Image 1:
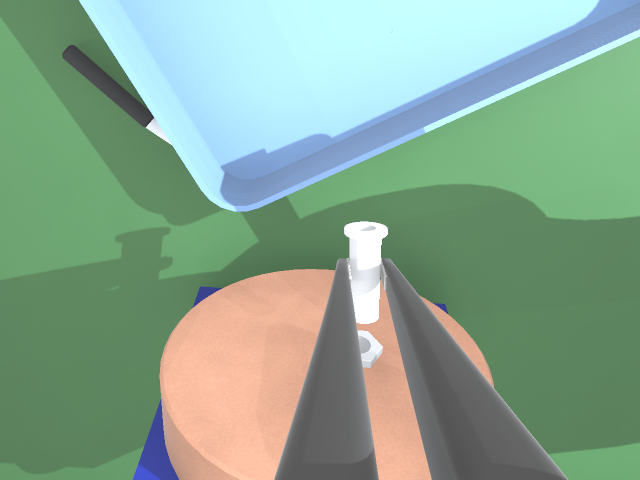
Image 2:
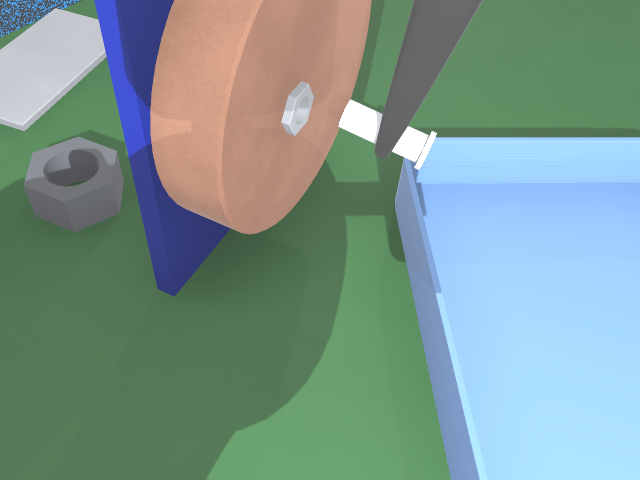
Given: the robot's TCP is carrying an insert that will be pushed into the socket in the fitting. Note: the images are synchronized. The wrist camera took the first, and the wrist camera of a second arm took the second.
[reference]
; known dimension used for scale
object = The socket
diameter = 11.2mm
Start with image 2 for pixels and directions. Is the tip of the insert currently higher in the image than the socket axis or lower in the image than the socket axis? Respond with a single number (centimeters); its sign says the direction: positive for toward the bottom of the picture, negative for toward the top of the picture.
-0.44
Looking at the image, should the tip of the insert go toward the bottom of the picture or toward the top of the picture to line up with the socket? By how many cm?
0.44 cm down
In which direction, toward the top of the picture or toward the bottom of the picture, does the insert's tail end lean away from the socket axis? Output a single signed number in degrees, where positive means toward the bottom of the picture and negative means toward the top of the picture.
5
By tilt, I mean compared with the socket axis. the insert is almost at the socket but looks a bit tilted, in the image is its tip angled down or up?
its tip is angled up.
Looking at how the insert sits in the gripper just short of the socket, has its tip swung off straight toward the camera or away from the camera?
Its tip has swung 10° toward the camera.
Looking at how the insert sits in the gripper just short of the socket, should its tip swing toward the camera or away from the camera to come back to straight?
Its tip should swing 10° away from the camera.
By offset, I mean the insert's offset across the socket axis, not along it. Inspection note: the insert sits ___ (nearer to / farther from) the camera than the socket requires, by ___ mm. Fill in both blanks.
Nearer to, 3.9 mm
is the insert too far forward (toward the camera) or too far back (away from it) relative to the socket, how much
too far forward, 3.9 mm
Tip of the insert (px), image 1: (363, 316)
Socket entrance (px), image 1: (356, 344)
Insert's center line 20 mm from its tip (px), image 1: (364, 264)
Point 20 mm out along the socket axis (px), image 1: (362, 301)
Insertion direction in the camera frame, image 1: [-0.08, 0.87, 0.48]
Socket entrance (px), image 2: (302, 110)
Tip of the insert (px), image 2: (344, 113)
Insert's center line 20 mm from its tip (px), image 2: (394, 136)
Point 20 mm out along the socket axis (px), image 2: (349, 127)
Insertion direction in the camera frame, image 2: [-0.89, -0.37, 0.26]
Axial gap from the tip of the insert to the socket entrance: 1.76 cm
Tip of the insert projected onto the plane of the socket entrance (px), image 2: (302, 98)
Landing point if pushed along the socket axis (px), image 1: (357, 354)
